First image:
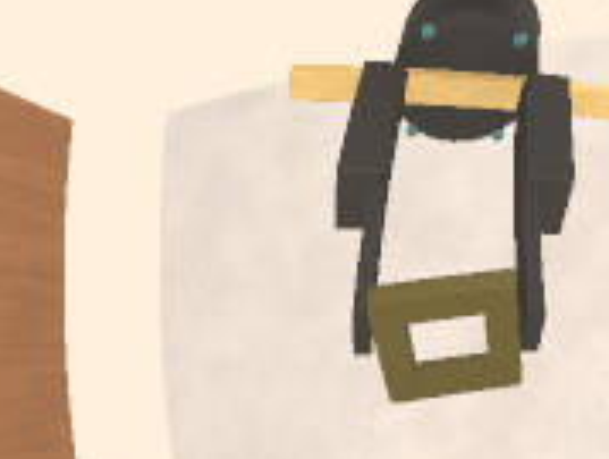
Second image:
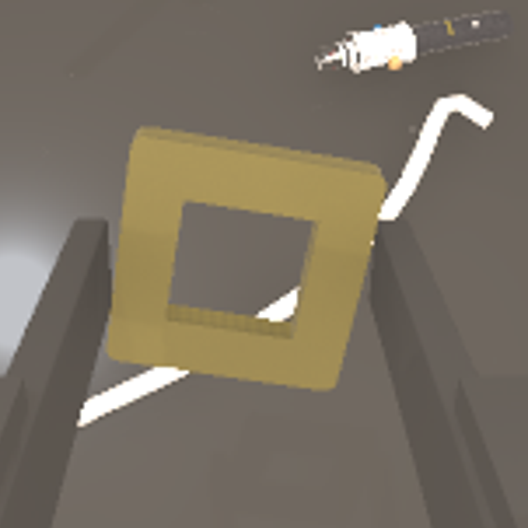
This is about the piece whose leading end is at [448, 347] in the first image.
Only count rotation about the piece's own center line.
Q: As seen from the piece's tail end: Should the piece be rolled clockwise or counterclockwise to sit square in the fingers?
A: counterclockwise
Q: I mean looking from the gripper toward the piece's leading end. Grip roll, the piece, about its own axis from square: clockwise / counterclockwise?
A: clockwise
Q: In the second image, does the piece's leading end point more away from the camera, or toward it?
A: away
